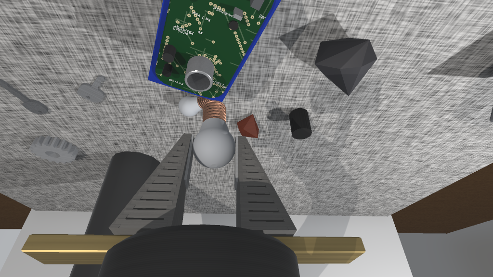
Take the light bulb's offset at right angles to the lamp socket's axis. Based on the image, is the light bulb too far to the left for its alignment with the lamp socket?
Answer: No
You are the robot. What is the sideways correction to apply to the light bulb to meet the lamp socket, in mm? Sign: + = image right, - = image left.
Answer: -11.5 mm
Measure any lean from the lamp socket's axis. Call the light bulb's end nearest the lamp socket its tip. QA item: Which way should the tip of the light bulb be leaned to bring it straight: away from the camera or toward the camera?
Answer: The tip should be leaned 2° toward the camera.
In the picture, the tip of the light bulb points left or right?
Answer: left
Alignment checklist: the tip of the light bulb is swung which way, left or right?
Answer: left
